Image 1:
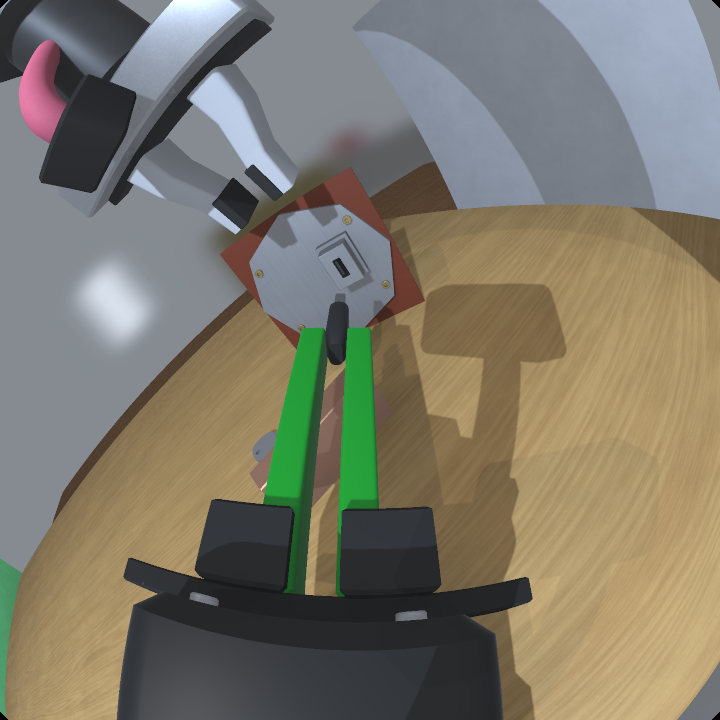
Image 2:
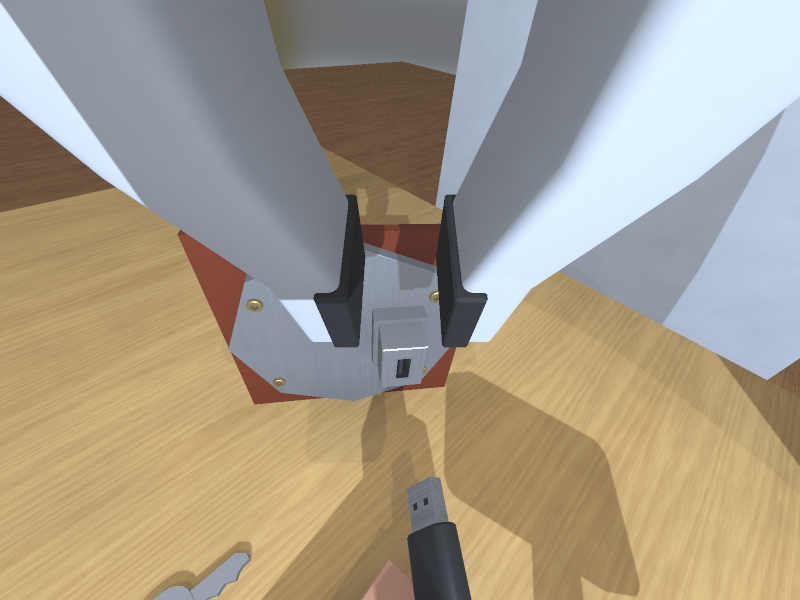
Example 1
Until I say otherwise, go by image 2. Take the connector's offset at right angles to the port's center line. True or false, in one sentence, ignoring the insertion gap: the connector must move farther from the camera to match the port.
False, it must not move farther from the camera.
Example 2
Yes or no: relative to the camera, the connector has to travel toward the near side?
Yes
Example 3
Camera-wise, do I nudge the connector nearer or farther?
nearer
